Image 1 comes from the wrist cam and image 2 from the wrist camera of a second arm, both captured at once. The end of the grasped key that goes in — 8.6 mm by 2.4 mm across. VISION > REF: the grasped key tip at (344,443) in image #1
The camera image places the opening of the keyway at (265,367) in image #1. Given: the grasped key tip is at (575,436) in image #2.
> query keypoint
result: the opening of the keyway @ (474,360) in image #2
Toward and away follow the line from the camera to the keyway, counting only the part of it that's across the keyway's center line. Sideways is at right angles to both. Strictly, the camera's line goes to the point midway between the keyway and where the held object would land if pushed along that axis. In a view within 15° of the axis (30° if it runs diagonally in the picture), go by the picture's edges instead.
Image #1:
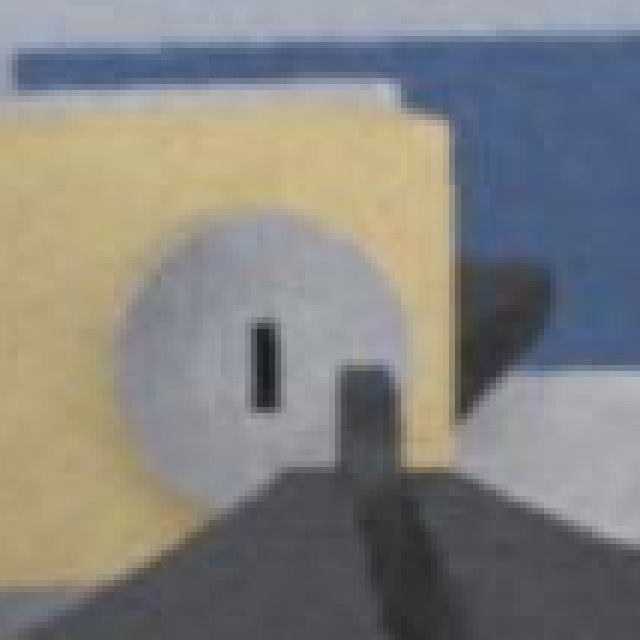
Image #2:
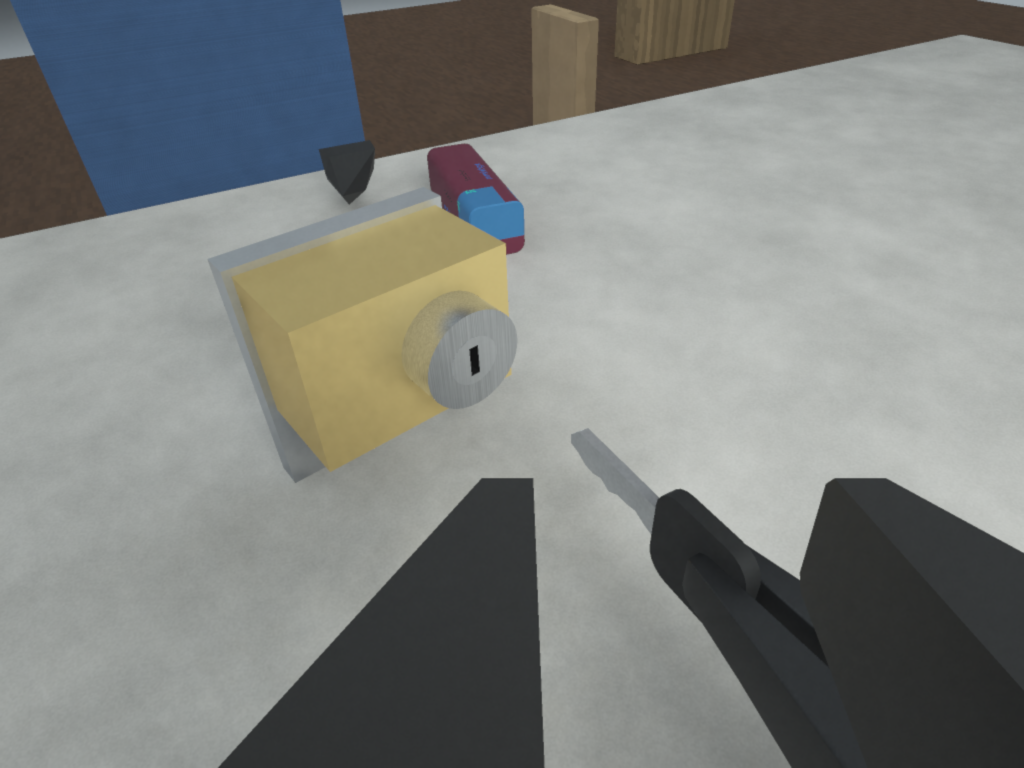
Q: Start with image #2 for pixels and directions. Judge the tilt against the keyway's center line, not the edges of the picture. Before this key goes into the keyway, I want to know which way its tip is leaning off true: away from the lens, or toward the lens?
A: Away from the lens
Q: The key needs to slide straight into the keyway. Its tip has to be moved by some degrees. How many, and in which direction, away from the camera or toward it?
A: 7 degrees, toward the camera.
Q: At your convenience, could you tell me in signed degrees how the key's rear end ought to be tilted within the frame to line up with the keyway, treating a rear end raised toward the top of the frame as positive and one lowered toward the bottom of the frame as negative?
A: +7°
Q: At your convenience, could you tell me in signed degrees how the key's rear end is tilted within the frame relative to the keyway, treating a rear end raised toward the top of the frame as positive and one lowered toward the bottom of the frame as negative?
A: -7°
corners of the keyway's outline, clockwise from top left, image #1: (249,321), (279,320), (281,411), (252,413)
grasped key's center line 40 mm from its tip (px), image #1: (365,548)
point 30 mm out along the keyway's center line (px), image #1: (324,424)
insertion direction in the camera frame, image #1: [-0.17, -0.20, 0.96]
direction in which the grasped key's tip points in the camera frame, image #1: [0.00, -0.19, 0.98]
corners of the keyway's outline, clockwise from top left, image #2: (468,349), (477,344), (480,371), (471,376)
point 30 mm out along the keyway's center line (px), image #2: (550,417)
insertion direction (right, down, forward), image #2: [-0.64, -0.47, 0.61]
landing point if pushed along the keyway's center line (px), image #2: (474,360)
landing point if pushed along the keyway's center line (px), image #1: (265,367)
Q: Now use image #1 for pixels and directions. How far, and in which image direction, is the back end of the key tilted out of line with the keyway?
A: 10° to the left
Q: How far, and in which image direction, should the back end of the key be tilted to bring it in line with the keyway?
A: 10° to the right
